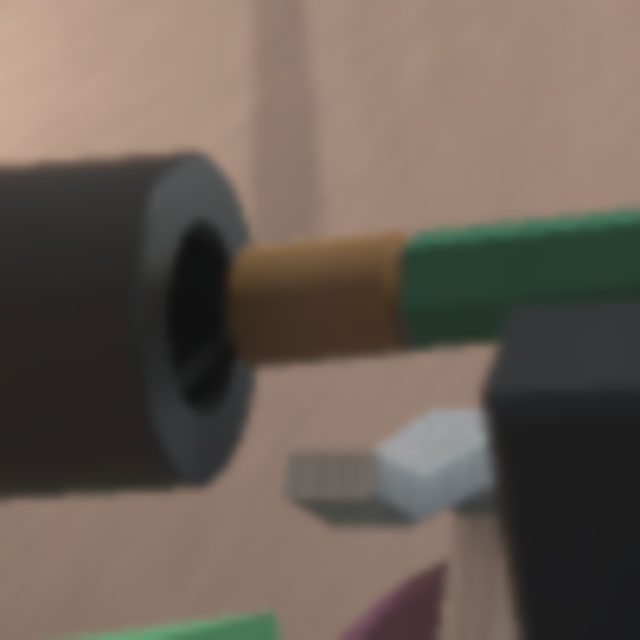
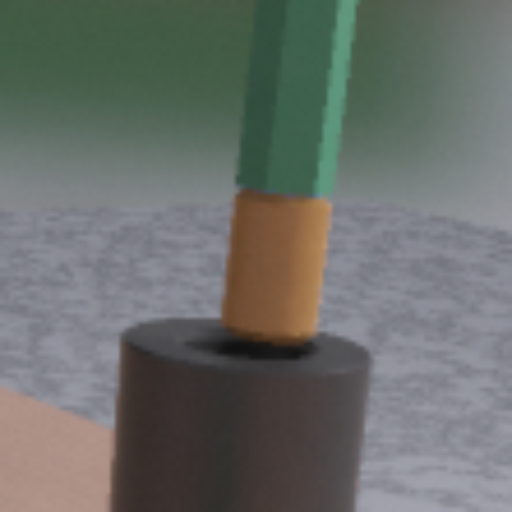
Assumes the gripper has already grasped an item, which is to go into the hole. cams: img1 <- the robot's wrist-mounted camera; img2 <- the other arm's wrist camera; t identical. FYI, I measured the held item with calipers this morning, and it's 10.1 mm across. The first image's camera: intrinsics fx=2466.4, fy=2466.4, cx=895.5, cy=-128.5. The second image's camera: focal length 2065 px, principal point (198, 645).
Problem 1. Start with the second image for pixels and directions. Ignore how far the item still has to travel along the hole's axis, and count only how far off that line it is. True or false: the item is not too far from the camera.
True

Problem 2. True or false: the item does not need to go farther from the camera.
False

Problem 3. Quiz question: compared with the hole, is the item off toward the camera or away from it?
Toward it

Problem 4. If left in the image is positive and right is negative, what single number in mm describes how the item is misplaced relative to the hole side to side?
-2.0 mm
